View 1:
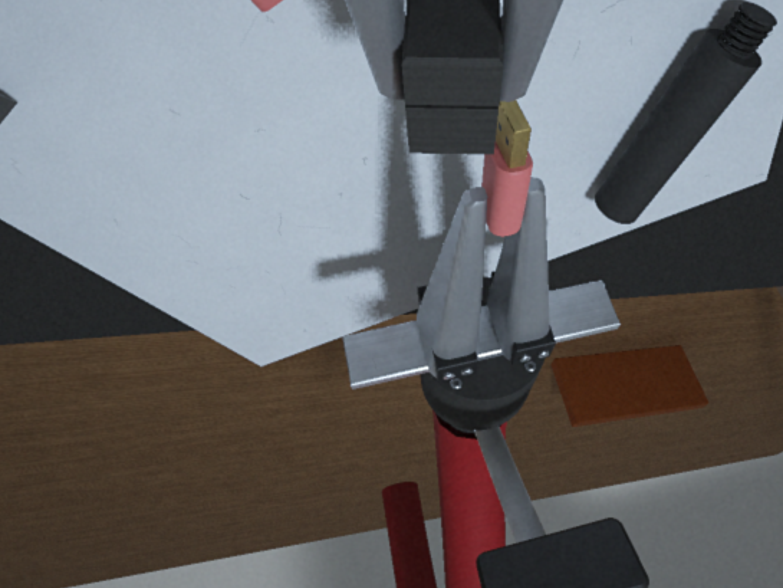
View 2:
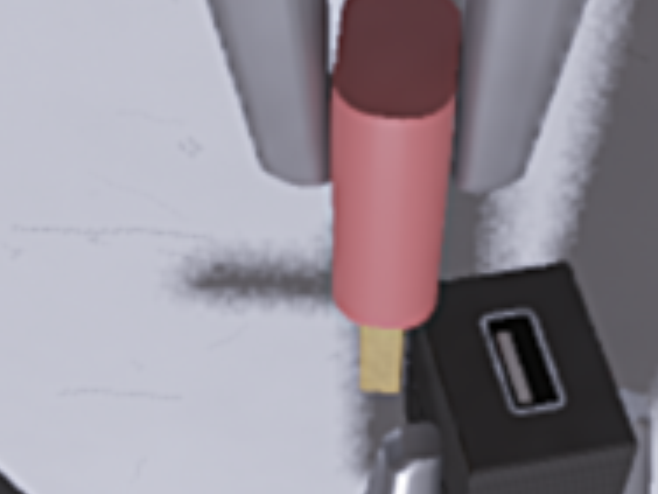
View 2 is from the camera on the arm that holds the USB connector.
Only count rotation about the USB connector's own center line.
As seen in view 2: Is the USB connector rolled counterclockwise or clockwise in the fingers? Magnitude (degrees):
clockwise, 3°
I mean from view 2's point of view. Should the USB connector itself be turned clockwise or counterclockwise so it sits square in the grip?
counterclockwise
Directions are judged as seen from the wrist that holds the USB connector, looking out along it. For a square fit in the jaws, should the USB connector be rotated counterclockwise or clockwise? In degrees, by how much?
counterclockwise, 3°
